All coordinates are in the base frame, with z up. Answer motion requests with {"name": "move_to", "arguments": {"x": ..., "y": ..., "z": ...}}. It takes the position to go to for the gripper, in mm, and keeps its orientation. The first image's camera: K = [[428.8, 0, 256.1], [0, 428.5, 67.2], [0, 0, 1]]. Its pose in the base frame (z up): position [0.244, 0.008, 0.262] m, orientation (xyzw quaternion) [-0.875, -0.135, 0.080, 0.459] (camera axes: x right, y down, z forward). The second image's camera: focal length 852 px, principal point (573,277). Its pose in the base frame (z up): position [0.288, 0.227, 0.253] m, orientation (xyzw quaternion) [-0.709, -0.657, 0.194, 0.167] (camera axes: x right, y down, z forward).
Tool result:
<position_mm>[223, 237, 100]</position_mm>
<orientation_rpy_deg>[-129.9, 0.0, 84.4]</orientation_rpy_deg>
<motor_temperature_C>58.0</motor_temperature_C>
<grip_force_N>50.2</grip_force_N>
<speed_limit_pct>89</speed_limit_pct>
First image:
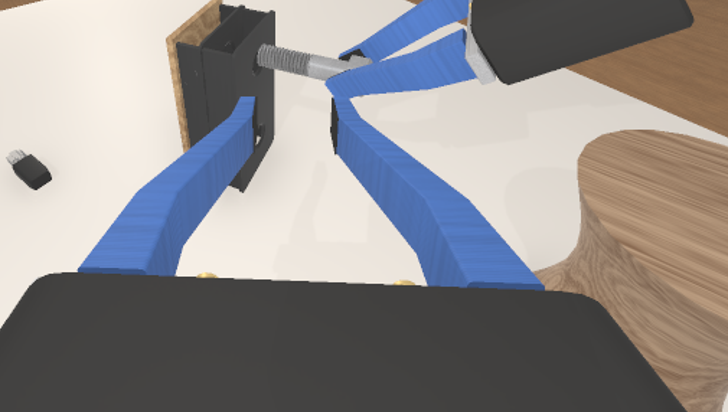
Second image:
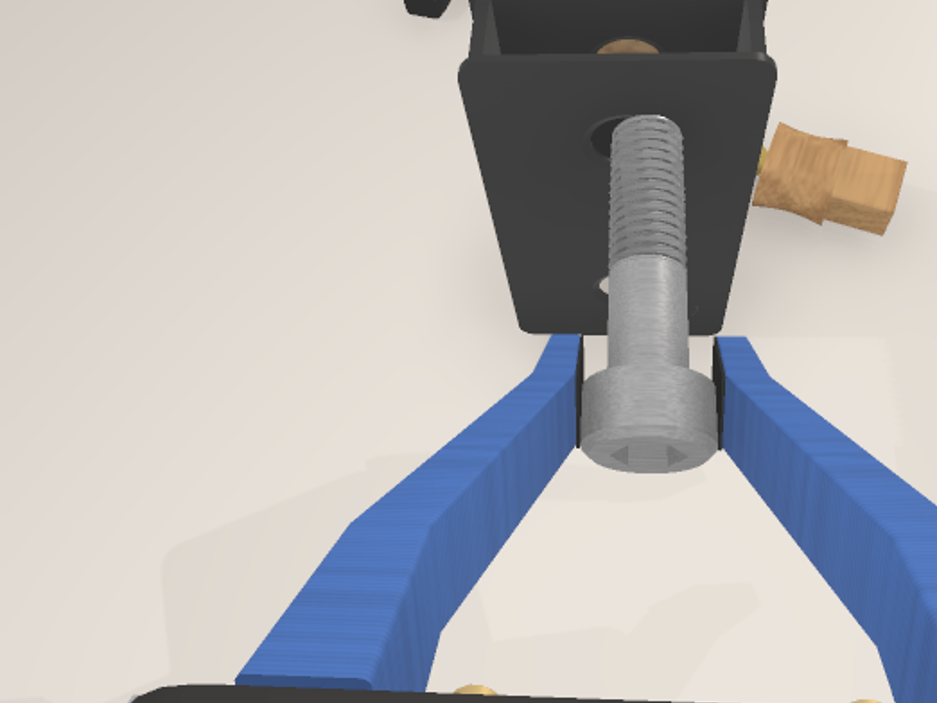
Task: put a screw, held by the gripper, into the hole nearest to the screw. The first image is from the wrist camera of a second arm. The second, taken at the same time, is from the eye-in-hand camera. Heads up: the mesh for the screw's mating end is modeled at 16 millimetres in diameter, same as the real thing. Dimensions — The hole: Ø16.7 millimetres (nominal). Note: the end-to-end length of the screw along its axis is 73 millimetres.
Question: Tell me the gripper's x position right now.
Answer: 223
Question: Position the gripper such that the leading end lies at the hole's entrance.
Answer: {"name": "move_to", "arguments": {"x": 222, "y": 233, "z": 97}}
